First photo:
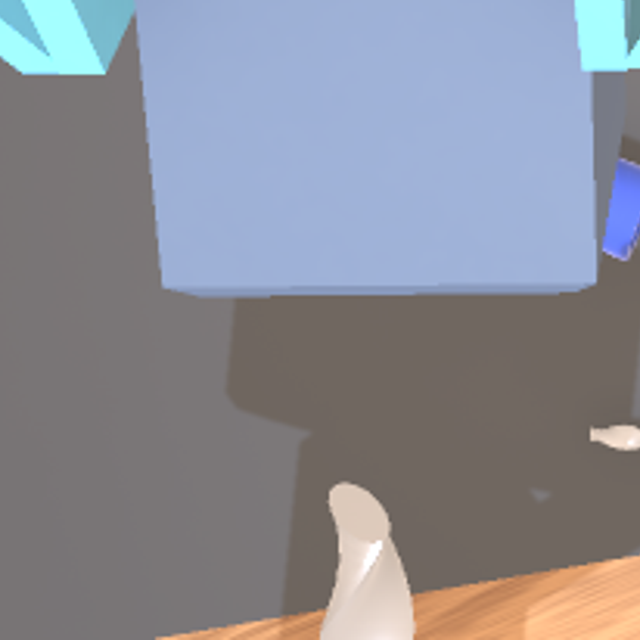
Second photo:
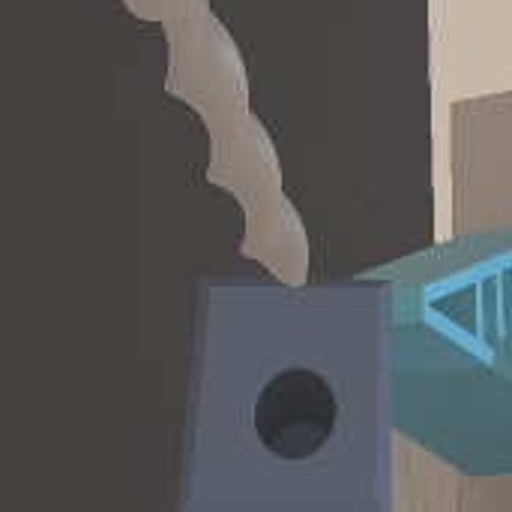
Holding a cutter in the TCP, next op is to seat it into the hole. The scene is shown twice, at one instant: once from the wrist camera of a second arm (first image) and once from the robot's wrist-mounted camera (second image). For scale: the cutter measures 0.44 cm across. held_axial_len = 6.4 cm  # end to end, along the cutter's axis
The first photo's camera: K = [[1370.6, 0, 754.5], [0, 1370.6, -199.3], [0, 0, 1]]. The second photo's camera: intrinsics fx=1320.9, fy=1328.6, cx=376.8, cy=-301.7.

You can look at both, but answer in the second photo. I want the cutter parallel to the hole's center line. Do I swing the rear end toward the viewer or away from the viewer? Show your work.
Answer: Leading end at (282, 262)
30 mm back along its center line: (189, 38)
If it were straight, that would be at (250, 55)
The difference has a component of 30.2 px away from the viewer
At about 17.2 px/mm, that's 30.2 / 17.2 = 1.8 mm
Its rear end leans asin(1.8 / 30) = 3° that way, so its leading end points toward the viewer
Answer: Toward
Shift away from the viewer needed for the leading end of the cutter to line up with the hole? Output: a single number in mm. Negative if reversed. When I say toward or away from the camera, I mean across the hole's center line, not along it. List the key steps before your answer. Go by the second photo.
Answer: The second photo: leading end at (282, 262), hole at (294, 411)
The first photo: leading end at (358, 512), hole at (457, 215)
Let g be the gap along the axis, d the offset away from the second photo's camera, and s the offset to the right in the second photo
s ≈ 0.8 mm
In the second photo it looks 9.0 mm out along the axis: 0.25 g + 0.97 d - 0.01 s = 9.0
In the first photo it looks 12.8 mm out along the axis: 0.88 g - 0.2 d + 0.43 s = 12.8
Solving: g = 15.4 mm, d = 5.3 mm
Answer: -5.3
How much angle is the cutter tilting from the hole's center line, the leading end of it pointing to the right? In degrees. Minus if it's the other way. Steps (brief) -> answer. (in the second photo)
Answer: Leading end at (282, 262)
30 mm back along its center line: (189, 38)
If it were straight, that would be at (250, 55)
The difference has a component of 58.8 px to the left
At about 19.17 px/mm, that's 58.8 / 19.17 = 3.1 mm
Its rear end leans asin(3.1 / 30) = 6° that way, so its leading end points to the right
Answer: 6
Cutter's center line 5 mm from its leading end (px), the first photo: (364, 594)
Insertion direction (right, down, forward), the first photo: [0.00, -0.98, -0.21]
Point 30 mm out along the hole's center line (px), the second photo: (269, 267)
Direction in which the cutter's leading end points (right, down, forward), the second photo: [0.11, 0.70, 0.71]
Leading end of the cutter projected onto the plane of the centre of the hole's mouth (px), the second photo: (292, 334)
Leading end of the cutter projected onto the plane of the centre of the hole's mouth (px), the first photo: (338, 211)
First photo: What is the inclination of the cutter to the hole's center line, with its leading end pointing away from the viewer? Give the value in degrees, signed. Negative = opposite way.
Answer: -7
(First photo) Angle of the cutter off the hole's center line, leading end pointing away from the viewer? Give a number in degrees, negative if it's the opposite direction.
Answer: -7
